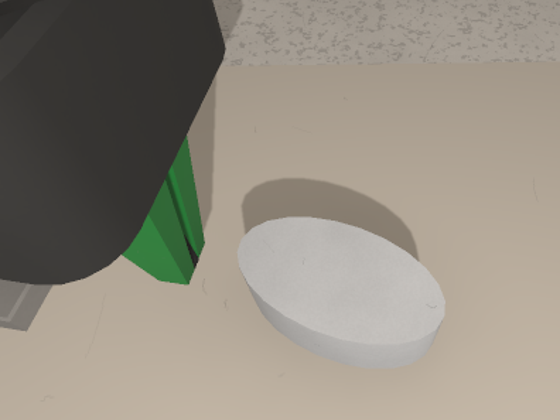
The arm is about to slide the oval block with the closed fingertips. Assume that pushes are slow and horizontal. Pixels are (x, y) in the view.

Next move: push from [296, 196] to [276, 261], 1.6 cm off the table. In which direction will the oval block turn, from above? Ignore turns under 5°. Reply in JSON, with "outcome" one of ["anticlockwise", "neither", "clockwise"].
{"outcome": "anticlockwise"}

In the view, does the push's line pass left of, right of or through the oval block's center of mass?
Left of it

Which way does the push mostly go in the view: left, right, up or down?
down
